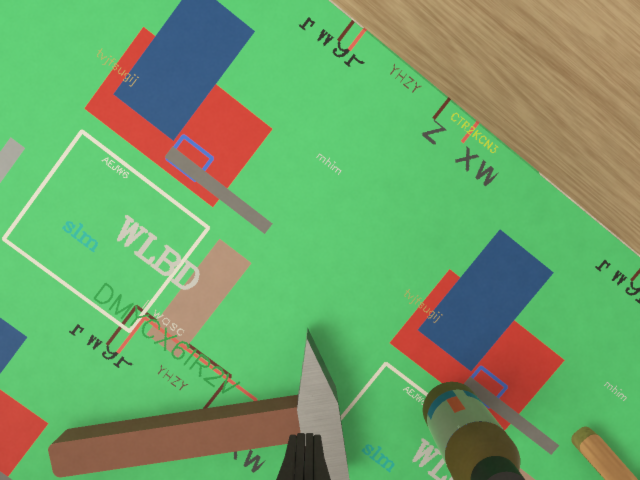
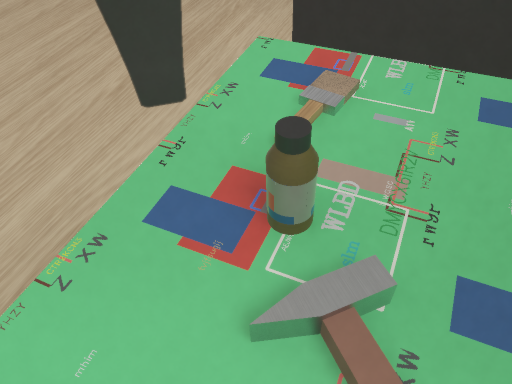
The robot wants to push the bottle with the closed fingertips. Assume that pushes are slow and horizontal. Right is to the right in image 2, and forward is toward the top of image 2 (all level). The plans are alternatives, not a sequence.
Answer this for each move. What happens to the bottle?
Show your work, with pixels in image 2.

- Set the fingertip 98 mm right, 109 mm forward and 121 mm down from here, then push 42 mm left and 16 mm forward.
Center of mass: [291, 182]
Path: [348, 150] to [290, 137]
The push is 94 mm up, and the edge of the base is 22 mm past the center of mass.
Tipping takes table friction over about 0.2, and most tables have more.
Answer: It starts to tip over.

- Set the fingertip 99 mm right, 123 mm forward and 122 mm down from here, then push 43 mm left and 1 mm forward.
Center of mass: [291, 182]
Path: [346, 138] to [290, 139]
The push is 93 mm up, and the edge of the base is 22 mm past the center of mass.
Tipping takes table friction over about 0.2, and most tables have more.
Answer: It starts to tip over.
